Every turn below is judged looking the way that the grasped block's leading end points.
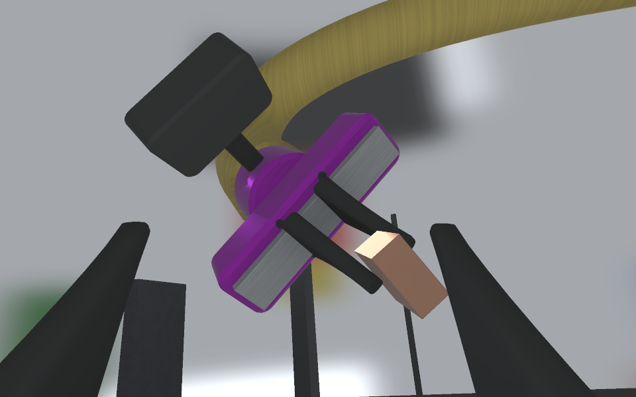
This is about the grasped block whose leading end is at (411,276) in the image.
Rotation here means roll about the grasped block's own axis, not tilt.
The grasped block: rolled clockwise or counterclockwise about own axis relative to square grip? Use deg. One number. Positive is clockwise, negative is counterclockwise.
-8
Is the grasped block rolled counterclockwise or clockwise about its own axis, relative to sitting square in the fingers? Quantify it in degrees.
Counterclockwise, 8°
